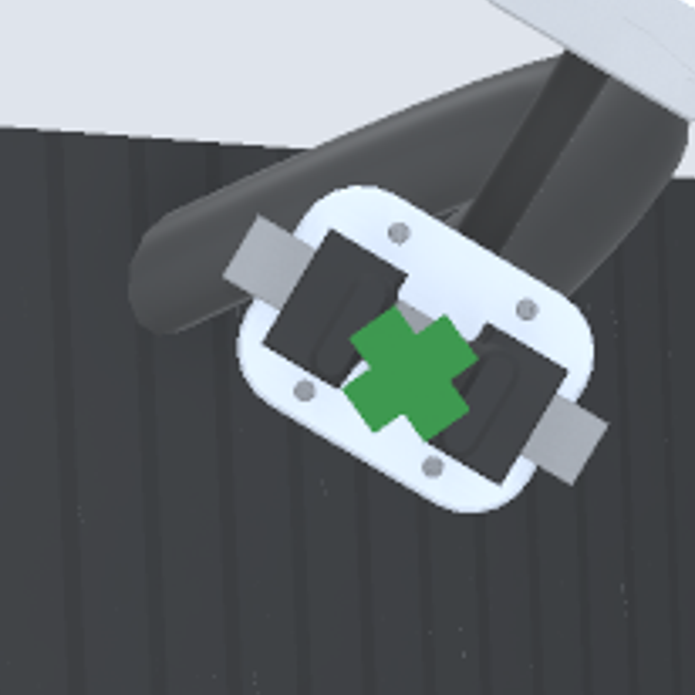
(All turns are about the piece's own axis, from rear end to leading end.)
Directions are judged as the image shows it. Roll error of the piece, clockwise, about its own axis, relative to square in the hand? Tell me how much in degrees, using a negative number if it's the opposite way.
24
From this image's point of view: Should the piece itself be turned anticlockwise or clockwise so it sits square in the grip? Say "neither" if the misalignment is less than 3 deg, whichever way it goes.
anticlockwise
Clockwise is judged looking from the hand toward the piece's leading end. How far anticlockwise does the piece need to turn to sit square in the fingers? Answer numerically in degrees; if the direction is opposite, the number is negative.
-24
